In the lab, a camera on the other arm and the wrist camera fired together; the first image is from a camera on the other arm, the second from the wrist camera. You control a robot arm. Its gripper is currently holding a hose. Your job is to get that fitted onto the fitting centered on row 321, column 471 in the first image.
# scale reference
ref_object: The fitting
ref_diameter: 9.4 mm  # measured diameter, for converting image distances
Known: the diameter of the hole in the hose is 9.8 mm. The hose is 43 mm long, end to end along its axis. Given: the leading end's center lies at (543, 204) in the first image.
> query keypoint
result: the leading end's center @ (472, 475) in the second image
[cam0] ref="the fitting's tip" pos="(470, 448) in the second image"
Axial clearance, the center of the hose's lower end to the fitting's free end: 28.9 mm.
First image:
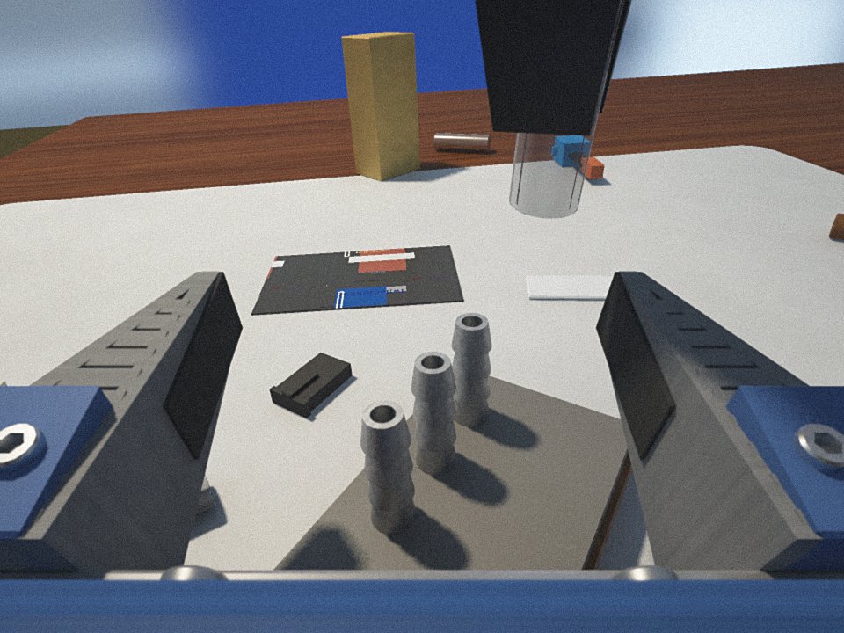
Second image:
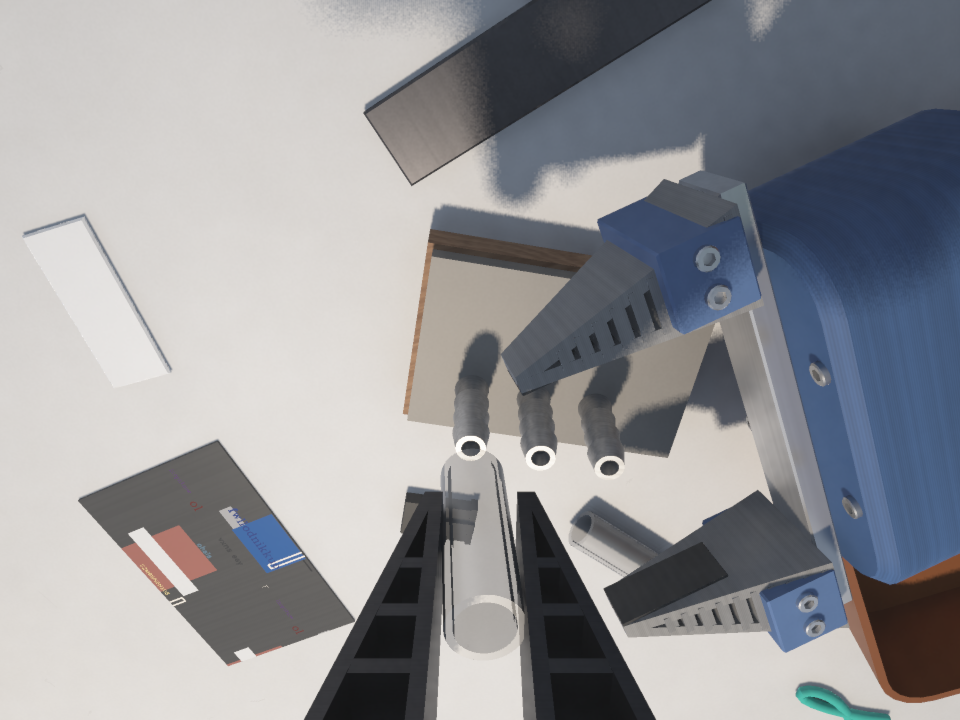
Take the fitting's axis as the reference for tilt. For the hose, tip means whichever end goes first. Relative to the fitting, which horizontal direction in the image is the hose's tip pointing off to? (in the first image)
Left
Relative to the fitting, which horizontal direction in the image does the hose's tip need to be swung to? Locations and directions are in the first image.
Right
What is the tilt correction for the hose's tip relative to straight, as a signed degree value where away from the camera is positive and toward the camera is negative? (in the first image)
-4°
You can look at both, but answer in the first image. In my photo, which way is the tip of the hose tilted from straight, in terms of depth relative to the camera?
Away from the camera
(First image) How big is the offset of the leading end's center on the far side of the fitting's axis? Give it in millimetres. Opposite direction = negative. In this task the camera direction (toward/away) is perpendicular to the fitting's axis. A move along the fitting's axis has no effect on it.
-4
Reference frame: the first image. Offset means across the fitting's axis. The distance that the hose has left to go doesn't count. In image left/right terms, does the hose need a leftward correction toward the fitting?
Yes
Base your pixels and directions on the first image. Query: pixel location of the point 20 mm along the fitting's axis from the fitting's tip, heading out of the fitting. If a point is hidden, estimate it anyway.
(473, 238)
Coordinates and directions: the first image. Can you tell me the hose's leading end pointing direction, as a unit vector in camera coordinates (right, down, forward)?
[-0.01, 0.80, 0.60]
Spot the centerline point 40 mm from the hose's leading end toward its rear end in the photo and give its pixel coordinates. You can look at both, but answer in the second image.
(484, 614)
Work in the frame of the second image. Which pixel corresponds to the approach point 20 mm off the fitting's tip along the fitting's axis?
(469, 500)
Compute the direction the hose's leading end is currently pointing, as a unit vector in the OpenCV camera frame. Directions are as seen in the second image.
[-0.06, -0.40, 0.92]
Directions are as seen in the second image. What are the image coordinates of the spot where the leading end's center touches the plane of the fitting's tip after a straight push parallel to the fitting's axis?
(473, 400)
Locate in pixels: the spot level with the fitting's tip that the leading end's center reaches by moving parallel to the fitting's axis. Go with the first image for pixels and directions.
(531, 333)
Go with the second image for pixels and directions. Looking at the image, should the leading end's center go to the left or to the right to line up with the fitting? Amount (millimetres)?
0 mm
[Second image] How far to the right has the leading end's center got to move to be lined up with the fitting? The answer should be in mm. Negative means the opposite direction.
0
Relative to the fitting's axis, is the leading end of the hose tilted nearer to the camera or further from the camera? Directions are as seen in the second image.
Further
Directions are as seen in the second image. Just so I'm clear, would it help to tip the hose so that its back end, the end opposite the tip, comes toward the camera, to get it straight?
No
